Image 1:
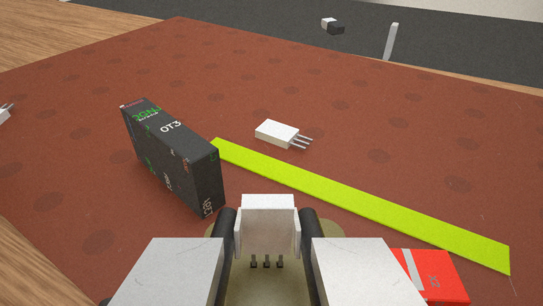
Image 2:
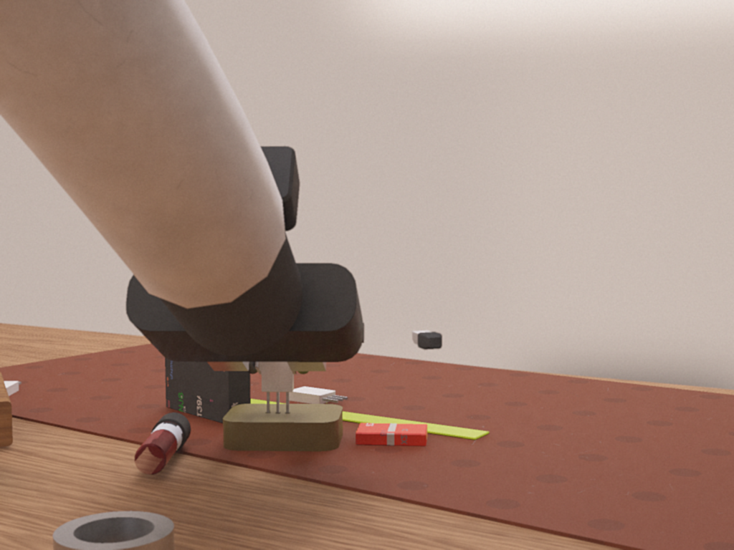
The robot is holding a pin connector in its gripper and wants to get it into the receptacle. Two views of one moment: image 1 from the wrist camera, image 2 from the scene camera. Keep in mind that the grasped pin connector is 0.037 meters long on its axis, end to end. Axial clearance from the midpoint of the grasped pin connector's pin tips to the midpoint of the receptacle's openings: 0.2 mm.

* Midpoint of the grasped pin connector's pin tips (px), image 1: [267, 264]
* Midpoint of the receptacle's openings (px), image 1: [266, 264]
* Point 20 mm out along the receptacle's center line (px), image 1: [266, 233]
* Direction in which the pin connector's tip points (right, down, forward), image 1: [-0.01, 0.77, 0.64]
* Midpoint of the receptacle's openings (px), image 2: [277, 412]
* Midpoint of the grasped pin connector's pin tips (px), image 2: [278, 412]
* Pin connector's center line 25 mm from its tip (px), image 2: [277, 365]
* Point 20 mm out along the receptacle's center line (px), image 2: [277, 375]
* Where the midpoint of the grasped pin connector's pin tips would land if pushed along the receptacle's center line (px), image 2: [278, 412]
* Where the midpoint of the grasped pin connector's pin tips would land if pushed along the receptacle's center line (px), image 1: [267, 264]
